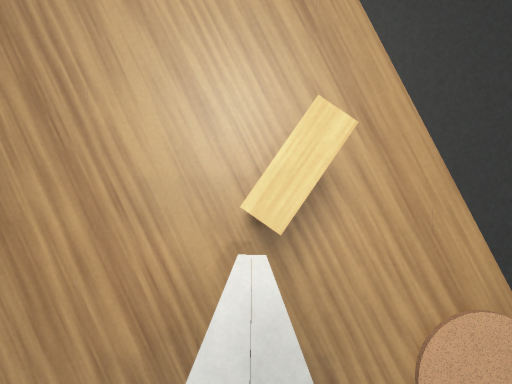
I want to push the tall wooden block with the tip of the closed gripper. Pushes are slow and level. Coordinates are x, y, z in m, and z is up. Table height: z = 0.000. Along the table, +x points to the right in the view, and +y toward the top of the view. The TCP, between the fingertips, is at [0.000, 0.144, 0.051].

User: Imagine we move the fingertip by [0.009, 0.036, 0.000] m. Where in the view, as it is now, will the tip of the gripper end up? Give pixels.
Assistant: [270, 191]

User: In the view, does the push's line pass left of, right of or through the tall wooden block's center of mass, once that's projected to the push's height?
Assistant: Left of it

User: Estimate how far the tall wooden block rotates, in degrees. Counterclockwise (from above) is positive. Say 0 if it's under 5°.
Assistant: -6
